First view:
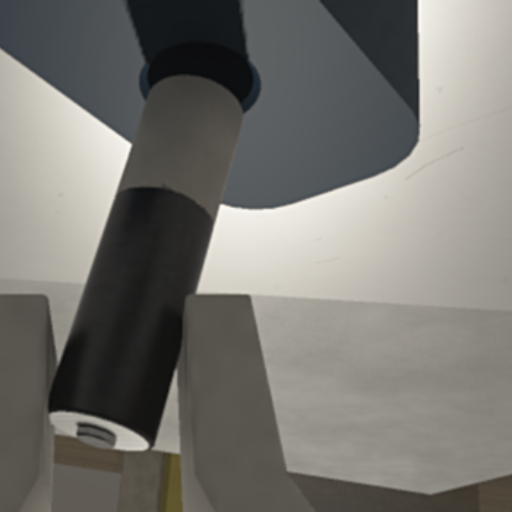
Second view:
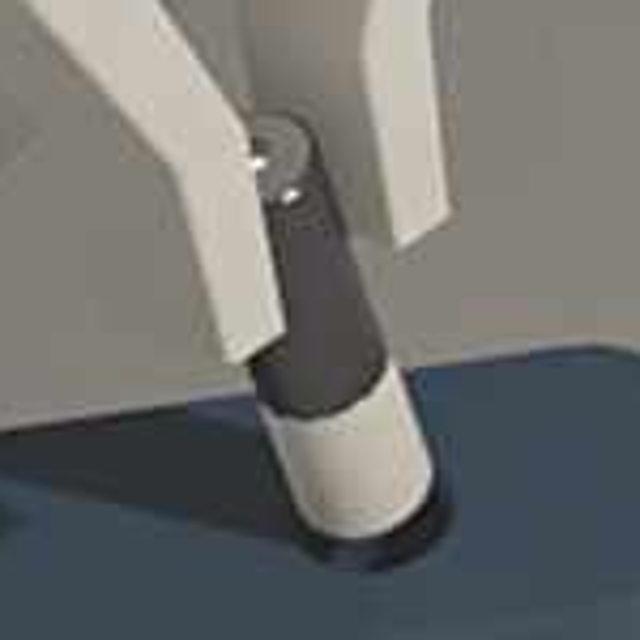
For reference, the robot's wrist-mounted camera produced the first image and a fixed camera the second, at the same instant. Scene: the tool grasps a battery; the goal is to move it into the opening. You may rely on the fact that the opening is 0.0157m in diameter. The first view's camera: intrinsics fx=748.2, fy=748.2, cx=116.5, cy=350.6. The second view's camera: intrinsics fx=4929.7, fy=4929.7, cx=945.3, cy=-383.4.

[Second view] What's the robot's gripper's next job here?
Tilt the battery's rear end 7 degrees to the right and 5 degrees further from the camera, pivoting on its leading end. Then push it straight in.
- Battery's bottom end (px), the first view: [195, 109]
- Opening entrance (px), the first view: [199, 86]
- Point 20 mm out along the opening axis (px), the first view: [186, 204]
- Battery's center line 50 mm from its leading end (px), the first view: [97, 432]
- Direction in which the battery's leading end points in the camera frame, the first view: [0.27, -0.90, 0.34]
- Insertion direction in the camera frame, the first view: [0.12, -0.93, 0.34]
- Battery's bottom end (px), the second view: [364, 485]
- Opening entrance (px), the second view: [371, 513]
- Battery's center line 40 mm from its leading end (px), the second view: [270, 229]
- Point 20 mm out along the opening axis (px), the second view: [348, 372]
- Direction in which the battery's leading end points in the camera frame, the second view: [0.16, 0.75, 0.64]
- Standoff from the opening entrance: 4.2 mm
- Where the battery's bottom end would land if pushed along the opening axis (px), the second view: [369, 514]
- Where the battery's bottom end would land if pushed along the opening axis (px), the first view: [197, 85]
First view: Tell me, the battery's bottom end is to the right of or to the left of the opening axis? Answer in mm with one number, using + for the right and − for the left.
-0.2
